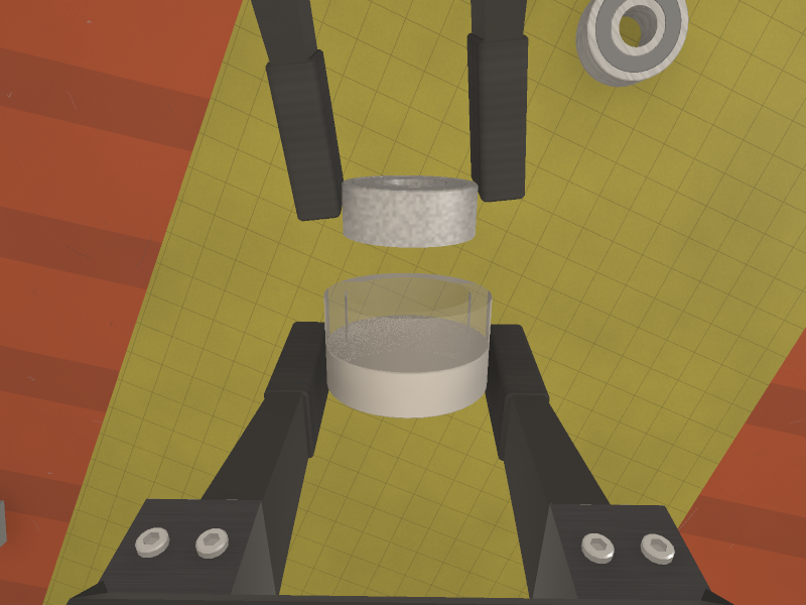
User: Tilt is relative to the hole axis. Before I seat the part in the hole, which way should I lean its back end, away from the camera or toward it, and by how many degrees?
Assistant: Away from the camera, by 2 degrees.

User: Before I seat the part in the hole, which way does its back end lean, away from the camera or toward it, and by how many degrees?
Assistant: Toward the camera, by 2 degrees.

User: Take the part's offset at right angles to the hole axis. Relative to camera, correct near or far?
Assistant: Far
